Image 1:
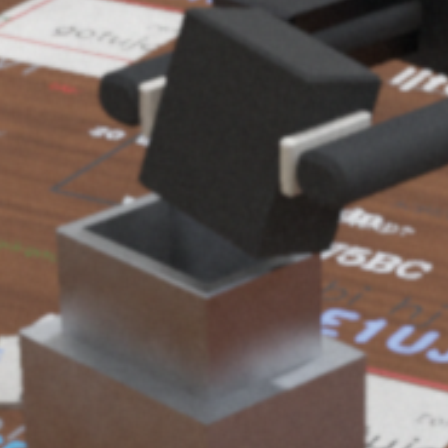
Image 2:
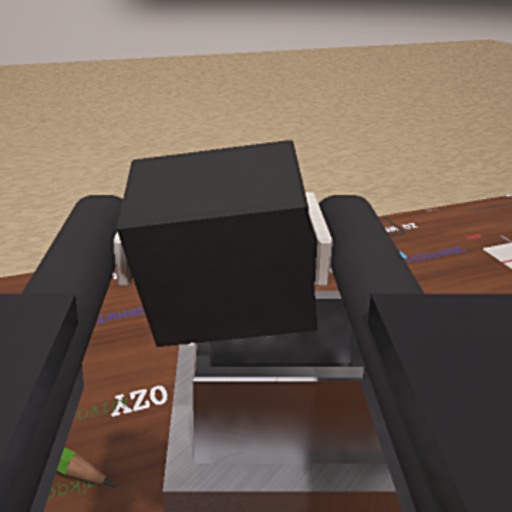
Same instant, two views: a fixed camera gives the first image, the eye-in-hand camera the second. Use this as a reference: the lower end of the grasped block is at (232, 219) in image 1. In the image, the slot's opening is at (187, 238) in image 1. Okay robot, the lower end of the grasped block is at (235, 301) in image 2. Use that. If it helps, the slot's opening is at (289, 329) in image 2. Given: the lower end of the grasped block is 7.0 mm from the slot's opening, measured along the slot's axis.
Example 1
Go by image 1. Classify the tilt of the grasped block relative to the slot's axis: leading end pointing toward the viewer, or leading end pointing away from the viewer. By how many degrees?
Toward, 3.9°
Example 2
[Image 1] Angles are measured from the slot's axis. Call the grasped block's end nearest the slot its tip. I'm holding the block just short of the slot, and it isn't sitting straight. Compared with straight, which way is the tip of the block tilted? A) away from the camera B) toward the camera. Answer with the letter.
B
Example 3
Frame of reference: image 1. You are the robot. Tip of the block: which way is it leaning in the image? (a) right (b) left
b
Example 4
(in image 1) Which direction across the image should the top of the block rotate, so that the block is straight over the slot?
Left
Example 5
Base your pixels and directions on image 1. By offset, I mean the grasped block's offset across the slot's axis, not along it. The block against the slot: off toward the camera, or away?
toward the camera
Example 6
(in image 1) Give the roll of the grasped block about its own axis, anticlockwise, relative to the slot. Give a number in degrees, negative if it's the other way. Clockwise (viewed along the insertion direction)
0.0
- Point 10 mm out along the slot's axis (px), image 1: (185, 185)
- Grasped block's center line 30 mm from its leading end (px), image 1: (280, 56)
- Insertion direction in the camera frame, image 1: [-0.01, 0.89, 0.46]
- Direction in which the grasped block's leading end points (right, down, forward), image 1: [-0.29, 0.89, 0.36]
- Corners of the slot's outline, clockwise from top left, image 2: (211, 298), (356, 298), (383, 366), (209, 366)
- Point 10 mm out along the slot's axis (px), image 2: (291, 288)
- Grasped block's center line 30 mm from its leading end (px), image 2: (213, 190)
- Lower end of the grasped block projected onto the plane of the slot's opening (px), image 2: (234, 330)
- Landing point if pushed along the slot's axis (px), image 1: (233, 257)
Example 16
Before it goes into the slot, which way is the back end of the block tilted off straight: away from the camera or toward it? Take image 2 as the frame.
The back end is tilted 15.7° toward the camera.
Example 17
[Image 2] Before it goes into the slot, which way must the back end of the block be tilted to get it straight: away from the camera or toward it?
The back end must be tilted 15.7° away from the camera.
